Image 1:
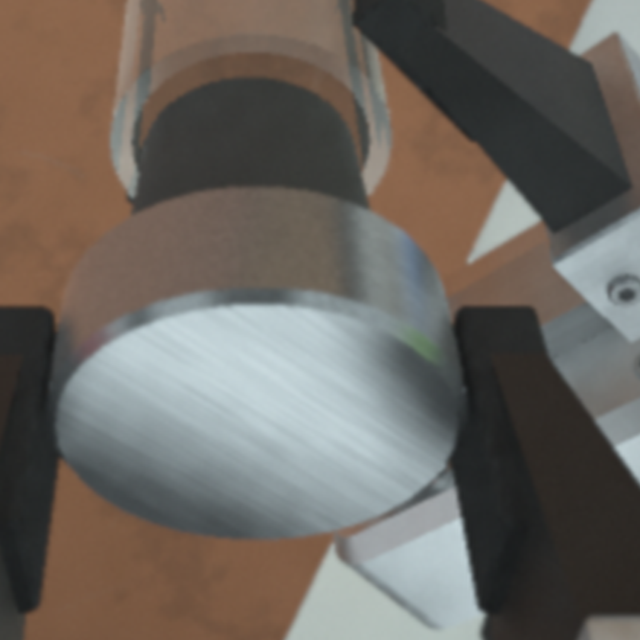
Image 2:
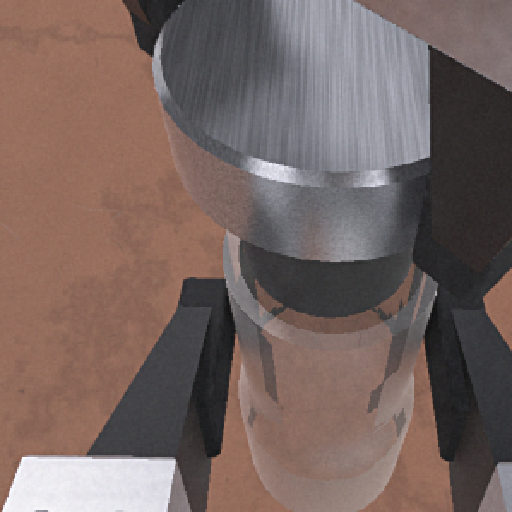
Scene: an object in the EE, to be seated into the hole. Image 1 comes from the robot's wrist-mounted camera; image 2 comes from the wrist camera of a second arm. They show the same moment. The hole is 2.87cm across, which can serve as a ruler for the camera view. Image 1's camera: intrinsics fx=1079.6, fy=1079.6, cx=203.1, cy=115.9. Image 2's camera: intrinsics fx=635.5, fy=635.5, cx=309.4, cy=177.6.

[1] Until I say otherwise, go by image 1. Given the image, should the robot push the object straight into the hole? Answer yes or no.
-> Yes. It's lined up and straight, so guide it straight in.
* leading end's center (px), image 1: (248, 160)
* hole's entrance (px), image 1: (250, 148)
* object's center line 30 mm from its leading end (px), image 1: (253, 366)
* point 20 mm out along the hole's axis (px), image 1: (254, 272)
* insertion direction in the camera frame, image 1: [0.01, -0.64, 0.77]
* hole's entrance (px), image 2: (332, 247)
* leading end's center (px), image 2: (329, 241)
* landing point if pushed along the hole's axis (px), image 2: (329, 248)
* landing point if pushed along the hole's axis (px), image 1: (248, 150)
